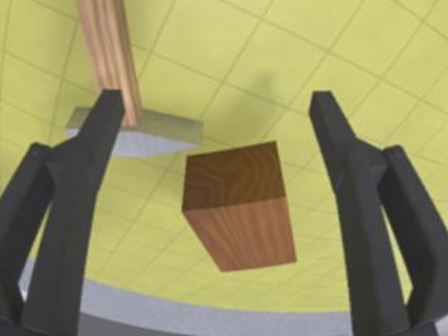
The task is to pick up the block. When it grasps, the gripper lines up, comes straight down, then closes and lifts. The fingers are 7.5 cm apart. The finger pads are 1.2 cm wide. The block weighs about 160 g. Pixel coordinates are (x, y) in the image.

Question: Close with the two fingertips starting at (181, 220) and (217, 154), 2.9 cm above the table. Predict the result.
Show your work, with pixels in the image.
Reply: Way in: clear.
The fingers overlap it by 1.6 cm from their tips.
They meet a corner or a slope.
That's too steep for friction to hold.
Answer: It slips out as the fingers close.
